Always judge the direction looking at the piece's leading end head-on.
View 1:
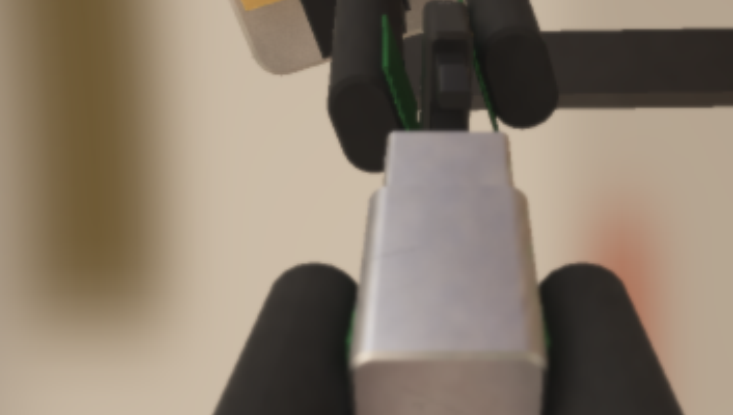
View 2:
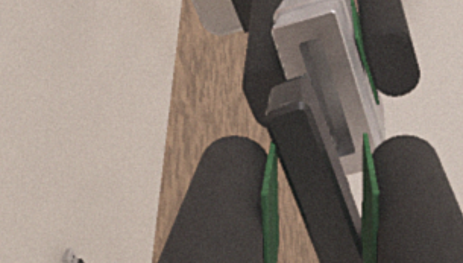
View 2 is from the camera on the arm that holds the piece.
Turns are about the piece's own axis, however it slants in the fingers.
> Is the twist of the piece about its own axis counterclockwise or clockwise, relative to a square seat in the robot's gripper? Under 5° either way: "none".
Clockwise
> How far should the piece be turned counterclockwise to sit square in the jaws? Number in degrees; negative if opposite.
19
